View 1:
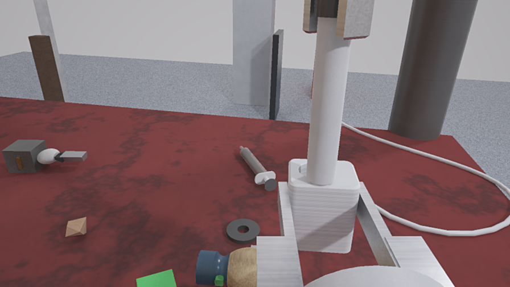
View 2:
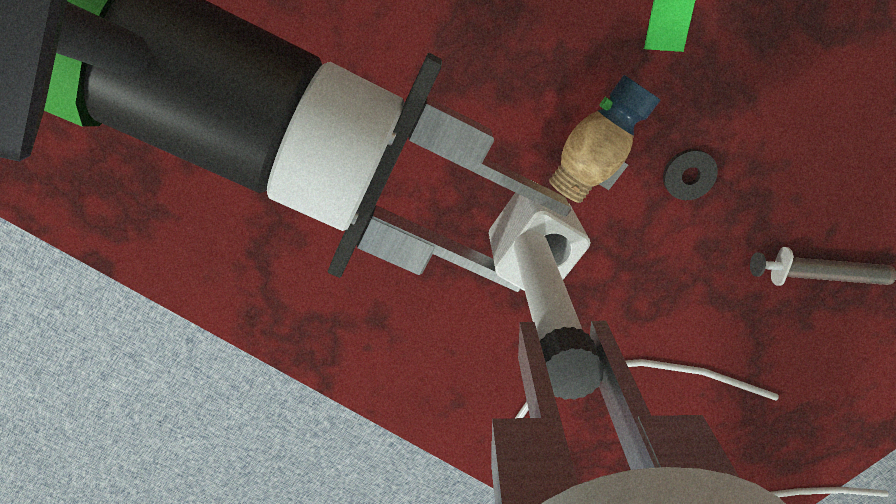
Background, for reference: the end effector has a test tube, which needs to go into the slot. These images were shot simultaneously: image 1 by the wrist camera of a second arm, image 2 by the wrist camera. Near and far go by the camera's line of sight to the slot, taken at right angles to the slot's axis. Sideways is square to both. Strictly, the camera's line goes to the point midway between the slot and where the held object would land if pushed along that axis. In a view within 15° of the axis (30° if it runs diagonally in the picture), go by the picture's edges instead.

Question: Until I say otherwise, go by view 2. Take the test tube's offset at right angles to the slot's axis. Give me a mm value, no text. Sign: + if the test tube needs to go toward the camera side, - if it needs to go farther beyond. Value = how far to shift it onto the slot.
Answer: -5.6
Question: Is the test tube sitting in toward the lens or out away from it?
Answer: in
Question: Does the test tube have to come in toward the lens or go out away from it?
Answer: out
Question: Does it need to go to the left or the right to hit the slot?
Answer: right
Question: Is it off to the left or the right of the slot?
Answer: left
